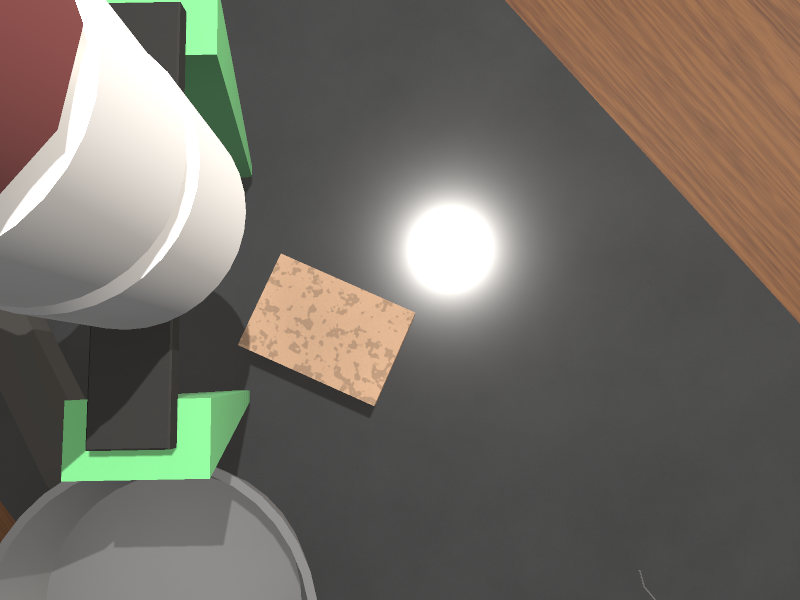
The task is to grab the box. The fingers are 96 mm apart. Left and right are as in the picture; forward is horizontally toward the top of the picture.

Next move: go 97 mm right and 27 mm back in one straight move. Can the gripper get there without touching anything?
Yes.
